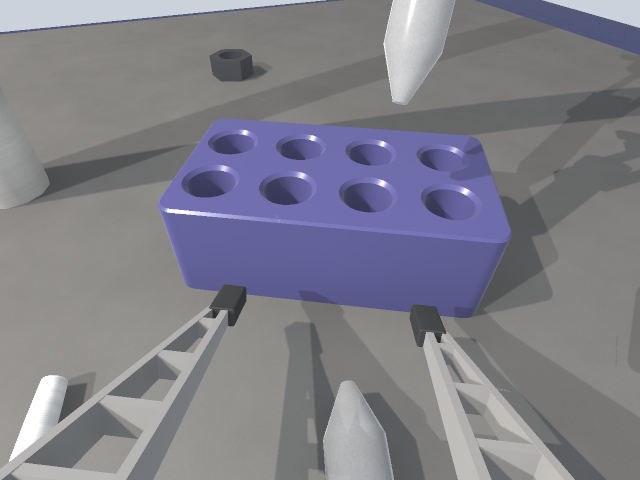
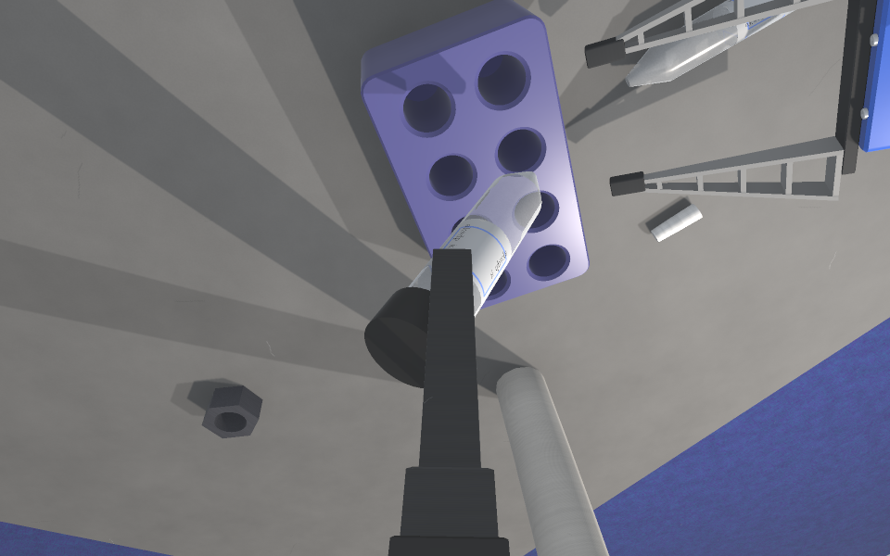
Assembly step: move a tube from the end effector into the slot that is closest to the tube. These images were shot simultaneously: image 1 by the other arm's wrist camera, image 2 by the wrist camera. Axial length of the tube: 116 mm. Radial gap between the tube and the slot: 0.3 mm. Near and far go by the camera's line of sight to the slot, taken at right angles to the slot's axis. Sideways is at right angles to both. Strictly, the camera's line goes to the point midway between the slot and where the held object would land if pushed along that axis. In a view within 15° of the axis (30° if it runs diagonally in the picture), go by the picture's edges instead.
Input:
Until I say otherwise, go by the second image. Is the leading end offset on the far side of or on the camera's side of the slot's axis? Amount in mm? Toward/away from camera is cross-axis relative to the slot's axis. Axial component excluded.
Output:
9.3 mm to the camera's side
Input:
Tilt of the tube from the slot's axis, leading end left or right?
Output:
Right
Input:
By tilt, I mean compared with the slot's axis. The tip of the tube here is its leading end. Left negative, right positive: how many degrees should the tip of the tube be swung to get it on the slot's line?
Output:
-29°
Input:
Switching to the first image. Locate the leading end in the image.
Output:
(399,103)
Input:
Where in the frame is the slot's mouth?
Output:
(368,193)
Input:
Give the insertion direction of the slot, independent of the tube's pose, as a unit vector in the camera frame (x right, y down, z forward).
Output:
[-0.01, 0.73, 0.69]
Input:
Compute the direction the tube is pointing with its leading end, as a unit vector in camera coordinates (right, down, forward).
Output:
[-0.20, 0.96, 0.20]
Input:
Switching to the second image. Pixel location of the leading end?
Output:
(530,177)
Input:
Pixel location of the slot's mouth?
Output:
(520,152)
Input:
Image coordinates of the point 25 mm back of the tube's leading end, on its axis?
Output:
(511,203)
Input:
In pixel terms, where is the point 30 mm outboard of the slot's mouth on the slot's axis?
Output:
(536,177)
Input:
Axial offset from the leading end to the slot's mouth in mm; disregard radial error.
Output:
42.5 mm
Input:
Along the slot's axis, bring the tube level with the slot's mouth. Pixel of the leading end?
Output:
(508,141)
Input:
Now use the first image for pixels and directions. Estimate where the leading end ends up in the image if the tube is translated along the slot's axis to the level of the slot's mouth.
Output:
(386,189)
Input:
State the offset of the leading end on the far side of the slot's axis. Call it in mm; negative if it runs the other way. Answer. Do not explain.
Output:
5.0
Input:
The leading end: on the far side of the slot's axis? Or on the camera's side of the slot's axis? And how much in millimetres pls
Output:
5.0 mm to the far side
